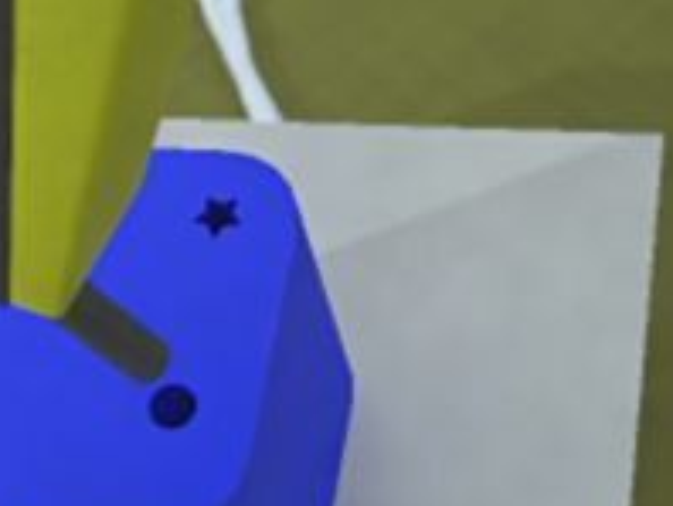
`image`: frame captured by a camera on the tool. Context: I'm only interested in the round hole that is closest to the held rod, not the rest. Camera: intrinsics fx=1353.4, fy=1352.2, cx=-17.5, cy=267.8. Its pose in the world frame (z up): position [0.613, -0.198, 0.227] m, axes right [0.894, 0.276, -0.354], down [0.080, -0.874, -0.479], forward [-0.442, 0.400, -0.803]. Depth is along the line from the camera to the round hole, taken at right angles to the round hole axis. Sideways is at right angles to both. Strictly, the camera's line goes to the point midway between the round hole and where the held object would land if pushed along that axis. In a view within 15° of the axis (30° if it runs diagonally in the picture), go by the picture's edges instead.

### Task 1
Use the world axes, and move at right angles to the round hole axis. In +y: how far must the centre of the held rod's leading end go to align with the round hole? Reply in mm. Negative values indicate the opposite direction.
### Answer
1
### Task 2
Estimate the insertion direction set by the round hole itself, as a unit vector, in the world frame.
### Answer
[0.00, 0.00, -1.00]
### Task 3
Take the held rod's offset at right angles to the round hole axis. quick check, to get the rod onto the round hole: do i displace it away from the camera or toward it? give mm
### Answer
away from the camera, 1 mm
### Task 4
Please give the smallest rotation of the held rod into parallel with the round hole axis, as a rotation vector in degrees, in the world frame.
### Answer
[-2, 17, 0]
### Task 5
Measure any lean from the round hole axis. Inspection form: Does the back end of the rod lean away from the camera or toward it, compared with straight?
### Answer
The back end leans 10° away from the camera.
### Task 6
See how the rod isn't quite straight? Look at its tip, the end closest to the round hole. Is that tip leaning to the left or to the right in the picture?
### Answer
Right
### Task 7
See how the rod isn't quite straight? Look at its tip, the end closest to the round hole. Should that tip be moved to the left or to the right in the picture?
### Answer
Left
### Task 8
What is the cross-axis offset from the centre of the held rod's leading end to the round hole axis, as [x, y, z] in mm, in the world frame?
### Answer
[-1.0, 0.5, 0.0]
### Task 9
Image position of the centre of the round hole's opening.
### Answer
[172, 406]
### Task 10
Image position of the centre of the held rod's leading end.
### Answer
[151, 362]
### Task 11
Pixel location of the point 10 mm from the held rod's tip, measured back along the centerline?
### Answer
[86, 313]
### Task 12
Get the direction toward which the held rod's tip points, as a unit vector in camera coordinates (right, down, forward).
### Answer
[0.61, 0.45, 0.65]
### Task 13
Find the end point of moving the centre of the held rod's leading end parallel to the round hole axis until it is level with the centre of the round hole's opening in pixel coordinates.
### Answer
[181, 412]
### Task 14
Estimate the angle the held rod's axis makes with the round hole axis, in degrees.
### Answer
17 degrees
